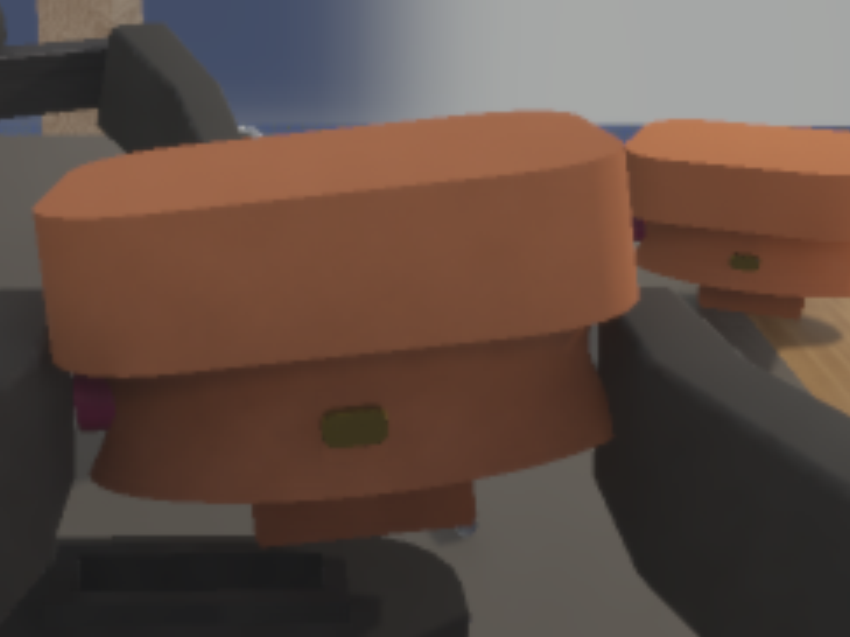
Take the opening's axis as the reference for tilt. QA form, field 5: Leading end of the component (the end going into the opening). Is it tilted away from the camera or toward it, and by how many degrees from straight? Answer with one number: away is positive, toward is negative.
-6°
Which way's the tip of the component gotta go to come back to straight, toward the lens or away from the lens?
Away
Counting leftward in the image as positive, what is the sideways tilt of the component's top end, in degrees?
6°
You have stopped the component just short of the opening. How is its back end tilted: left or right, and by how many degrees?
Left, 6°
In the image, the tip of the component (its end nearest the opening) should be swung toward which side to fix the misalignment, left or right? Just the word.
left
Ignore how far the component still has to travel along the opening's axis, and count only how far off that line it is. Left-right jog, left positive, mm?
17.9 mm
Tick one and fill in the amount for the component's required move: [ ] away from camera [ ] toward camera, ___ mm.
Toward camera, 4.0 mm
